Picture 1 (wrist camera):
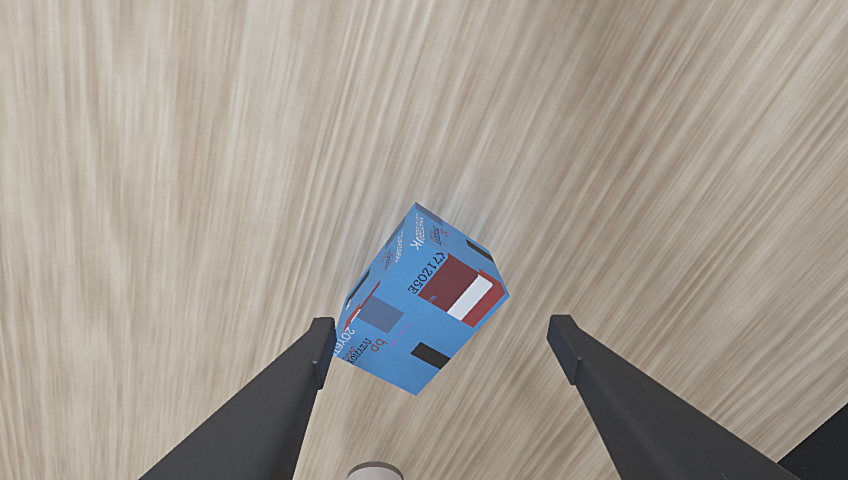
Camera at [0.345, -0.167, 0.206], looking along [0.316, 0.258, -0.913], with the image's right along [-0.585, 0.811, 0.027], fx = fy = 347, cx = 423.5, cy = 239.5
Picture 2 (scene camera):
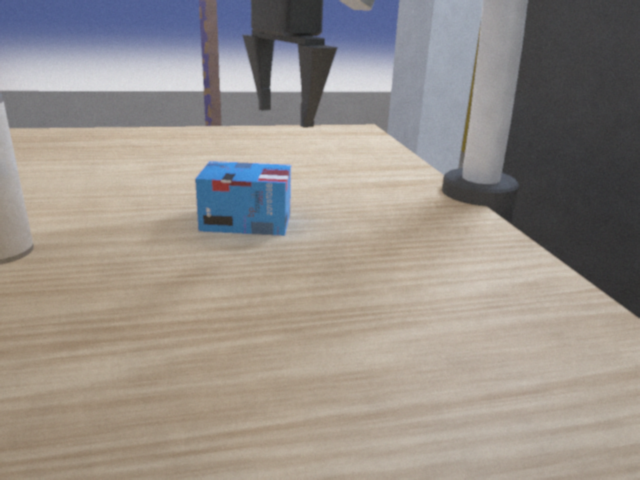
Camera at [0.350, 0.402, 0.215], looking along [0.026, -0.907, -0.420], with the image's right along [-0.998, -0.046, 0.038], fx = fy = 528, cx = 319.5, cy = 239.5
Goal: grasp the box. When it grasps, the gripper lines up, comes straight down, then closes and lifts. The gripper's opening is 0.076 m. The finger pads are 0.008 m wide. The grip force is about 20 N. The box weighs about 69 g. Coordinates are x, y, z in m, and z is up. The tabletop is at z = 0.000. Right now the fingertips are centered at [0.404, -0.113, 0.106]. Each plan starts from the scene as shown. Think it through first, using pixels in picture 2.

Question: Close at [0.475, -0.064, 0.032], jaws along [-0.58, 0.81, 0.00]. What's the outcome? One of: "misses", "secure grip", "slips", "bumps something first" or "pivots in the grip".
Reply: Open fingertips: [190, 191] and [220, 216]
Their height above the table: 0.032 m
Way in: clear.
The fingers overlap it by 0.023 m from their tips.
They meet a corner or a slope.
That's too steep for friction to hold.
Answer: slips

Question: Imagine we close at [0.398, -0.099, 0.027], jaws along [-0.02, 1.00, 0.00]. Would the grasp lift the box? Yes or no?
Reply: Open fingertips: [284, 212] and [291, 186]
Their height above the table: 0.027 m
Way in: clear.
The fingers overlap it by 0.027 m from their tips.
Width at the pads: 0.058 m
Once gripped, the pads press on it head-on.
Weight: about 69 g
Center of mass: [246, 197], 0.042 m horizontally from the middle of where it's gripped
The pads can hold that.
Answer: Yes

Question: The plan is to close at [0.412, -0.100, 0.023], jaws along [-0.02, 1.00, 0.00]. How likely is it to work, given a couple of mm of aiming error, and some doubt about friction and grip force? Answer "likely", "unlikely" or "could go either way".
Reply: Open fingertips: [271, 216] and [279, 189]
Their height above the table: 0.023 m
Way in: clear.
The fingers overlap it by 0.031 m from their tips.
Width at the pads: 0.059 m
Once gripped, the pads press on it head-on.
Weight: about 69 g
Center of mass: [246, 197], 0.029 m horizontally from the middle of where it's gripped
The pads can hold that.
Answer: likely

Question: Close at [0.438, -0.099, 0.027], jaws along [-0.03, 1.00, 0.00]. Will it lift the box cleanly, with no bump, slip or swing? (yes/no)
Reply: Open fingertips: [243, 211] and [254, 185]
Their height above the table: 0.027 m
Way in: clear.
The fingers overlap it by 0.028 m from their tips.
Width at the pads: 0.058 m
Once gripped, the pads press on it head-on.
Weight: about 69 g
Center of mass: [246, 197], 0.003 m horizontally from the middle of where it's gripped
The pads can hold that.
Answer: yes

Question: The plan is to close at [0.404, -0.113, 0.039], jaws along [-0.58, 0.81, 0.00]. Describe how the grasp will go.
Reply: Open fingertips: [266, 173] and [303, 194]
Their height above the table: 0.039 m
Way in: clear.
The fingers overlap it by 0.015 m from their tips.
They meet a corner or a slope.
That's too steep for friction to hold.
Answer: It slips out as the fingers close.

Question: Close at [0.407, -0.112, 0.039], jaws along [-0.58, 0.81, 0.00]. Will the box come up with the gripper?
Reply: Open fingertips: [264, 172] and [300, 194]
Their height above the table: 0.039 m
Way in: clear.
The fingers overlap it by 0.015 m from their tips.
They meet a corner or a slope.
That's too steep for friction to hold.
Answer: No.

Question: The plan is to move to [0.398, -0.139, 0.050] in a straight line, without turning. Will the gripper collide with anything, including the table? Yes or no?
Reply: Path of the gripper's tip: [284, 117] to [293, 166]
Height above the table: 0.106 m to 0.050 m
Nothing is in the way.
Answer: No

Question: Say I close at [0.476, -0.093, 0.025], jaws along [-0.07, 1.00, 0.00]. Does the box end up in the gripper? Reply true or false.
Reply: Open fingertips: [216, 186] and [204, 213]
Their height above the table: 0.025 m
Way in: clear.
The fingers overlap it by 0.029 m from their tips.
Width at the pads: 0.059 m
Once gripped, the pads press on it head-on.
Weight: about 69 g
Center of mass: [246, 197], 0.036 m horizontally from the middle of where it's gripped
The pads can hold that.
Answer: true
